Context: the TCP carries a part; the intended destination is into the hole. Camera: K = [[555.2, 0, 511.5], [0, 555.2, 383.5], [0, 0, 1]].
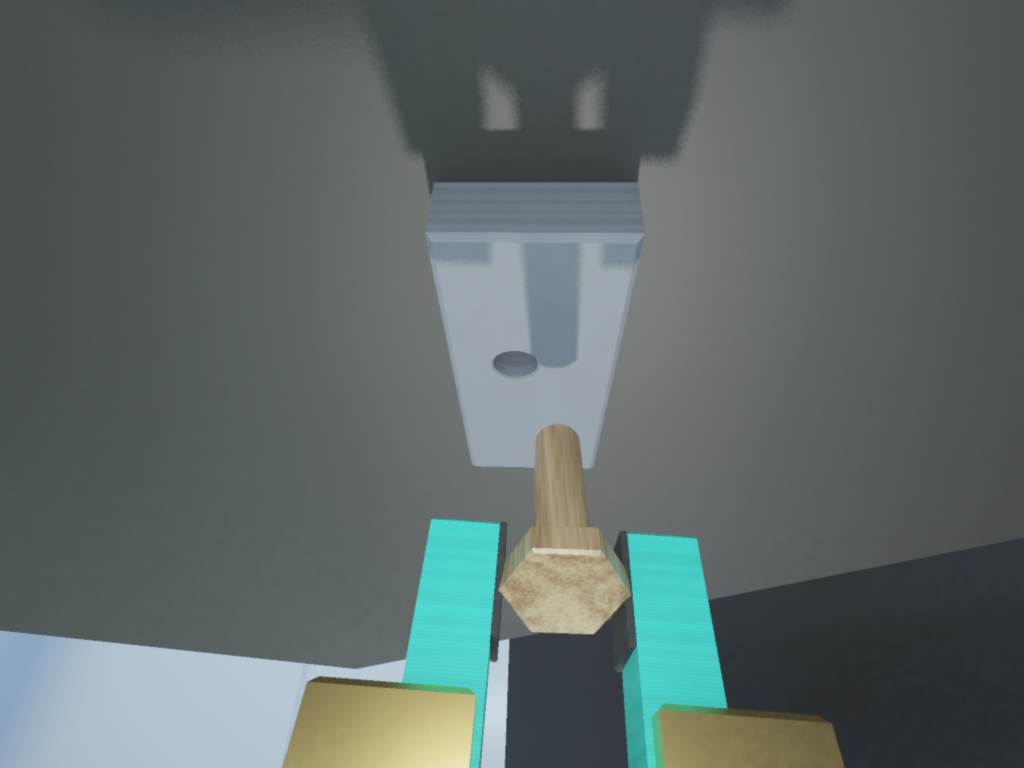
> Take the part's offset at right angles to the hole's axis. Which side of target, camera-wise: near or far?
Far.

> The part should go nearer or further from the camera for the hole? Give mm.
Nearer, 8.5 mm.

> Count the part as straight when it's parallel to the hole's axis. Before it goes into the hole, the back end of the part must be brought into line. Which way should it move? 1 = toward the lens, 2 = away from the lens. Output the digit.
2

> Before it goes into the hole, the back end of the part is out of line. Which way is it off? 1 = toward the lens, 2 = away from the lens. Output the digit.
1

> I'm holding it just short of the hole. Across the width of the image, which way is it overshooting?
To the right.
